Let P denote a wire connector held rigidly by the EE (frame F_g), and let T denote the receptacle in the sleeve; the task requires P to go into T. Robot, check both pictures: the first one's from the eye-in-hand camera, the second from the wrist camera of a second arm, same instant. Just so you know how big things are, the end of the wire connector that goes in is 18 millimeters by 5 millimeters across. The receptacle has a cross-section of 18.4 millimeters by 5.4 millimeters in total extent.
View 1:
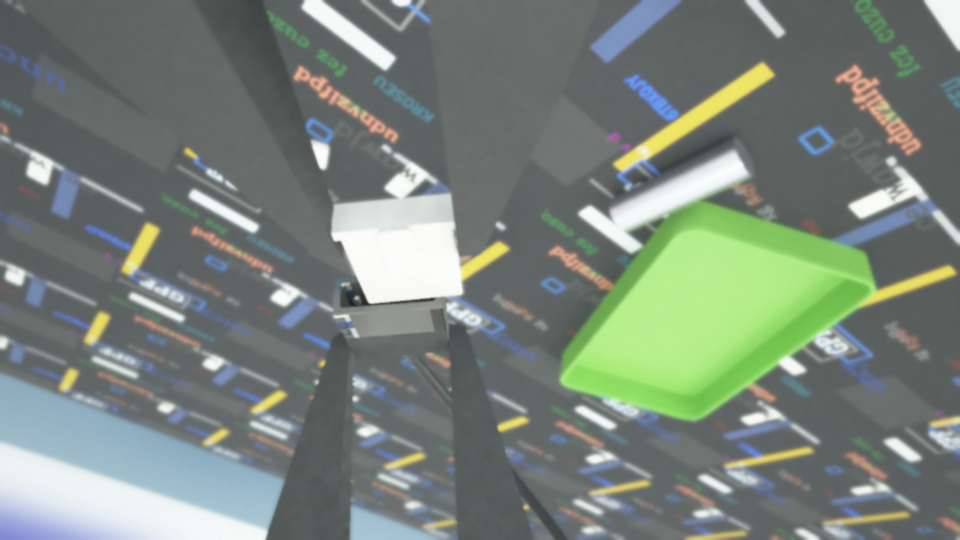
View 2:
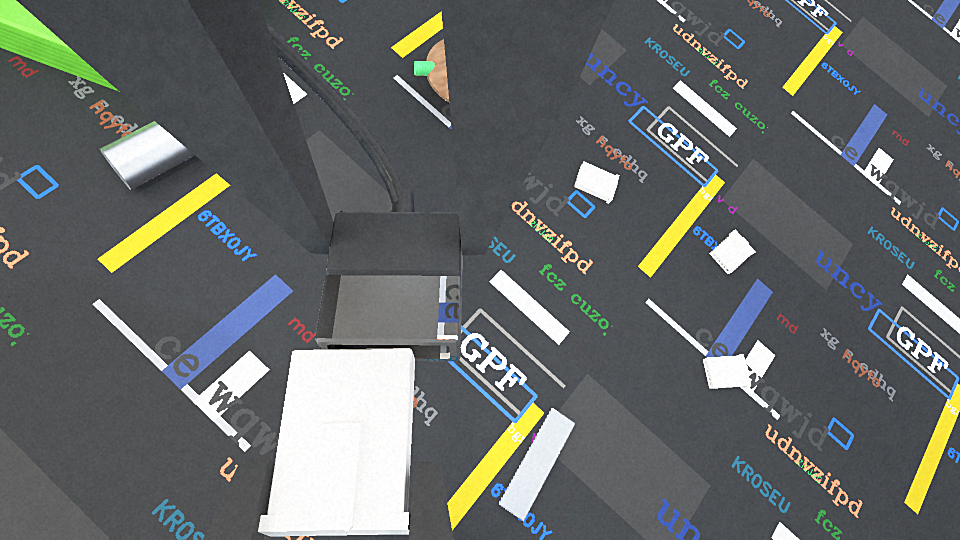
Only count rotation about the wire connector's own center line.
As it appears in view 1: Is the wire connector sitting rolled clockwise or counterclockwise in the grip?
Counterclockwise
